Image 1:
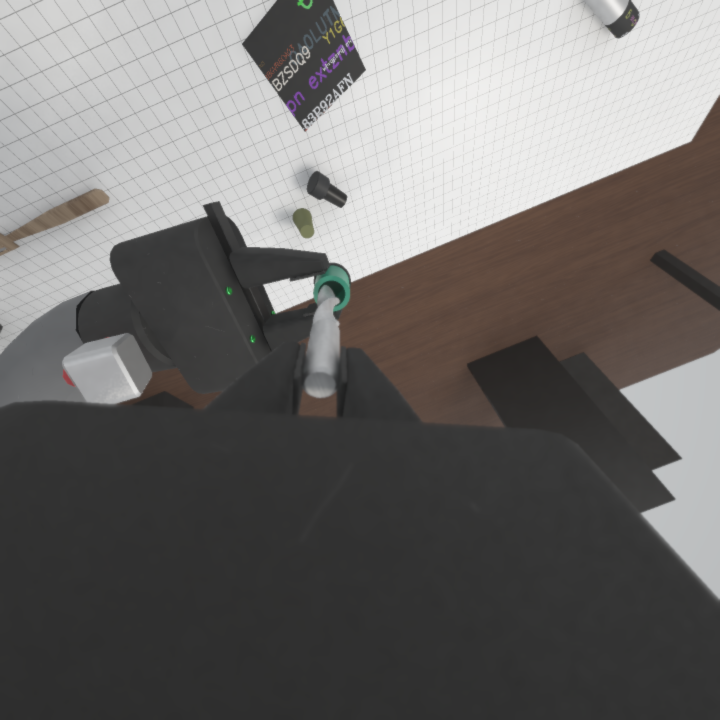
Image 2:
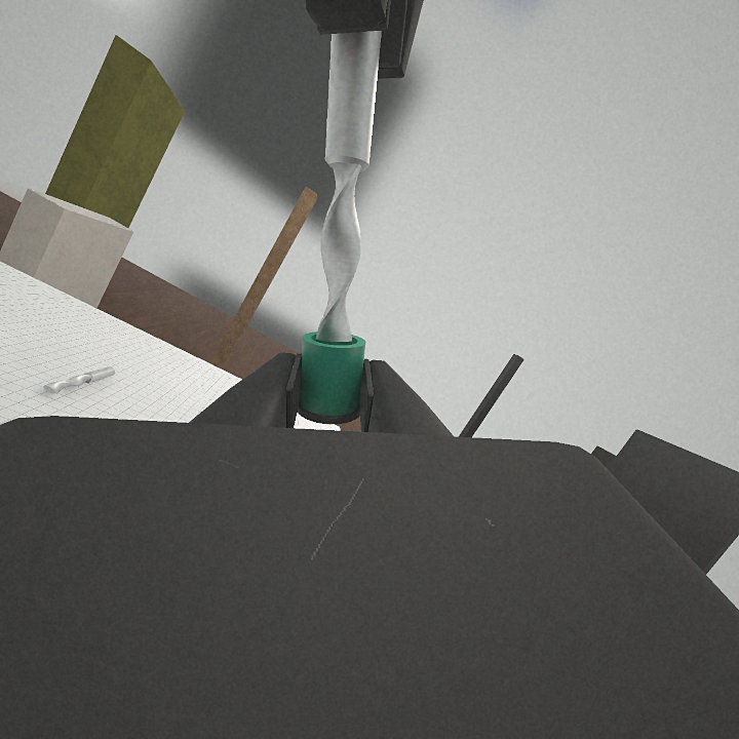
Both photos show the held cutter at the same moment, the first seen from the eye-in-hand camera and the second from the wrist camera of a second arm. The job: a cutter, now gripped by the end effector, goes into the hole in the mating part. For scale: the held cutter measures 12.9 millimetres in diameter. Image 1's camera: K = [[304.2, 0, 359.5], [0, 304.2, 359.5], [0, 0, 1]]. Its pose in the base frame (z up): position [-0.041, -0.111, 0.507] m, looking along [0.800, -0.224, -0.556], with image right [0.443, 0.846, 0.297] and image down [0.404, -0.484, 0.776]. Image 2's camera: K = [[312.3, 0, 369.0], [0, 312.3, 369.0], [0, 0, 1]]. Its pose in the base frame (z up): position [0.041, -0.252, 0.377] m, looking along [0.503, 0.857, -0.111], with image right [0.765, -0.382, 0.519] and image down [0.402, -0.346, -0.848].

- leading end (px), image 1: [329, 294]
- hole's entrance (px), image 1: [331, 294]
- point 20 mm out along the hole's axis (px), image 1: [331, 305]
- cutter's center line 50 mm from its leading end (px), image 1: [325, 328]
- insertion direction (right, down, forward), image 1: [-0.06, -0.50, 0.86]
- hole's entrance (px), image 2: [334, 338]
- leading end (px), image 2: [334, 339]
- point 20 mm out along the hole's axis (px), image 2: [339, 281]
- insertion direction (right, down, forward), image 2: [-0.11, 0.94, 0.33]
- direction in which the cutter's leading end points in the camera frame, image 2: [-0.11, 0.94, 0.33]
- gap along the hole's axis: 0 mm
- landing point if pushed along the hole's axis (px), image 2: [334, 340]
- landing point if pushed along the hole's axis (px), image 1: [329, 294]
